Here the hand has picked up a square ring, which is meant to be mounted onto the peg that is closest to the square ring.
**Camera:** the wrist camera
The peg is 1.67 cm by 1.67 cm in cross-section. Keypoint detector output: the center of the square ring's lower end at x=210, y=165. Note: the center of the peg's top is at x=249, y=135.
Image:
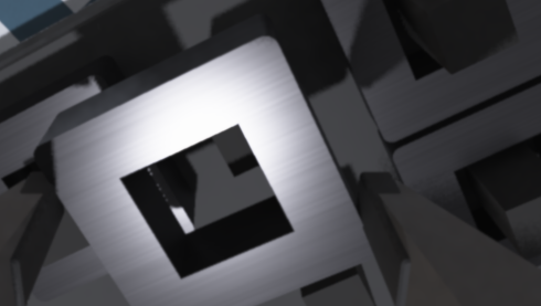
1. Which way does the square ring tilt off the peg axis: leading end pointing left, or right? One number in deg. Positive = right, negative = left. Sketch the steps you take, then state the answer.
Leading end at x=210, y=165
20 mm back along its center line: x=208, y=203
If it were straight, that would be at x=209, y=202
The difference has a component of 1.3 px left
At about 4.65 px/mm, that's 1.3 / 4.65 = 0.3 mm
Its rear end leans asin(0.3 / 20) = 1° that way, so its leading end points right
Answer: +1
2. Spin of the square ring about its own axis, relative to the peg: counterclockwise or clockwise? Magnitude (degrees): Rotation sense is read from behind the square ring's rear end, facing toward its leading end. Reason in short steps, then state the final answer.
Across its leading end, its midline runs from x=110, y=210 to x=317, y=117
Matched to the peg, that would run from x=111, y=212 to x=316, y=115
So it's rolled about 1° clockwise
Answer: Clockwise, 1°
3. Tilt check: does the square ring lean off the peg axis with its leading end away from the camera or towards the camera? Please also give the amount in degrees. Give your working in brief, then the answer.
If it were straight, the square ring would be seen about 23° from end-on
It's seen about 24° from end-on
Its rear end leans 24 - 23 = 1° away from the camera, so its leading end points towards the camera
Answer: Towards, 1°
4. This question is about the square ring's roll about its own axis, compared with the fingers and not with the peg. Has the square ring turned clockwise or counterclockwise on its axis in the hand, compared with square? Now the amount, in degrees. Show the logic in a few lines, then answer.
Across its leading end, its midline runs from x=110, y=210 to x=317, y=117
Square in the fingers, that would run from x=95, y=164 to x=326, y=166
So it's rolled about 27° counterclockwise
Answer: Counterclockwise, 27°
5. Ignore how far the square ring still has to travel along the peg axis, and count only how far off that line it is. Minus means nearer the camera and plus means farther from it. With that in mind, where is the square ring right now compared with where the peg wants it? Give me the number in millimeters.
+4.1 mm
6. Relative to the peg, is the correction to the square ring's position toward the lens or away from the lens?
Toward the lens
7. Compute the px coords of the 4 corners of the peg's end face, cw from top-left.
x=203, y=122, x=264, y=92, x=294, y=149, x=234, y=177
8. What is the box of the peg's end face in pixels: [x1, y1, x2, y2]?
[203, 92, 294, 177]
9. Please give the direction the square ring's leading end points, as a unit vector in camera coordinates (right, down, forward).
[0.02, -0.43, 0.90]
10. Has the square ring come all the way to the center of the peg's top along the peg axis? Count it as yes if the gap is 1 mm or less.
No
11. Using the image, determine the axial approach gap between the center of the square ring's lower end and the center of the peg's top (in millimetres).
7.8 mm
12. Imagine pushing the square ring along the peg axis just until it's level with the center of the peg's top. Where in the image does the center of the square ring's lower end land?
x=210, y=153
